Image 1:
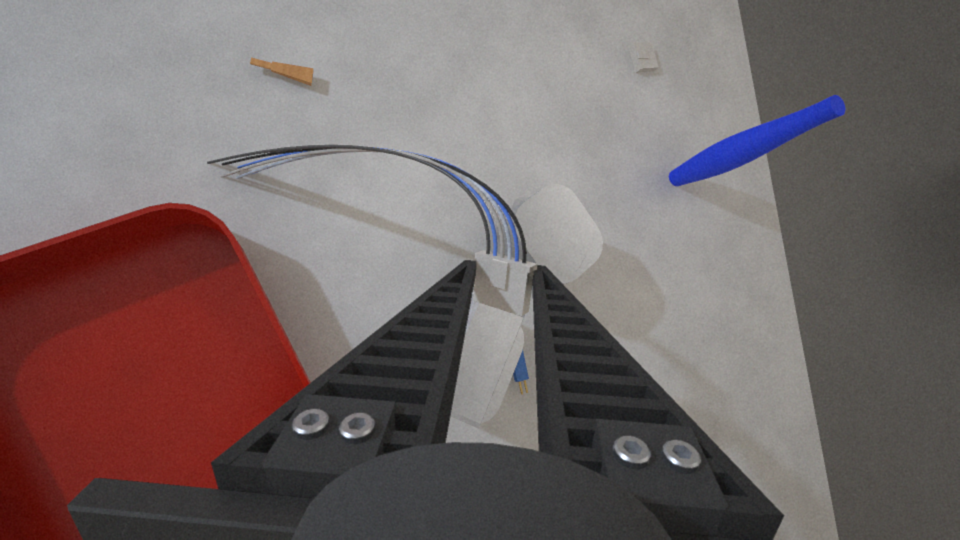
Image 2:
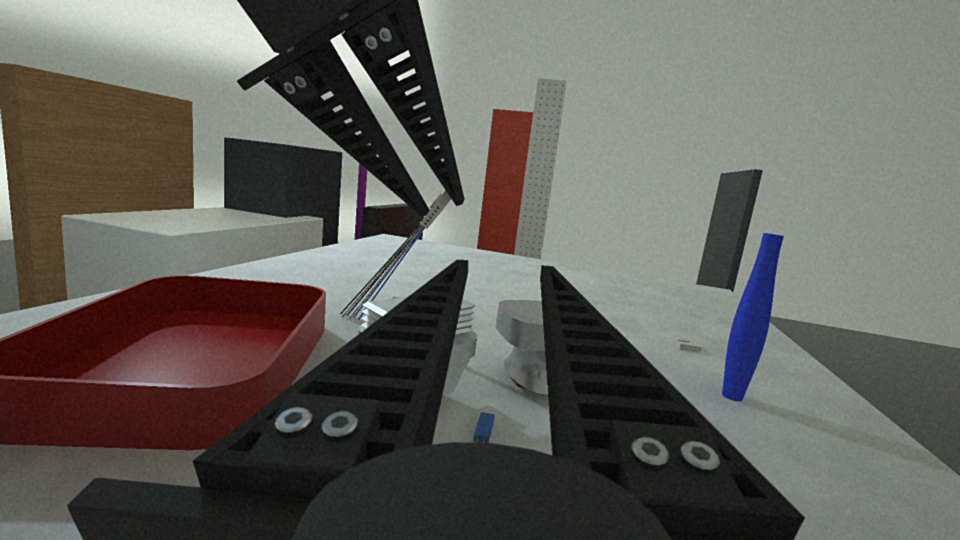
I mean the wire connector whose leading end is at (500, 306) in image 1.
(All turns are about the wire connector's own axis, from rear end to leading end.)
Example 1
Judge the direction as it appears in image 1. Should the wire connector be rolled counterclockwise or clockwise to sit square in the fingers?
Counterclockwise
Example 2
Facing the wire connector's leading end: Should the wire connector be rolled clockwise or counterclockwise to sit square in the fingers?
Clockwise
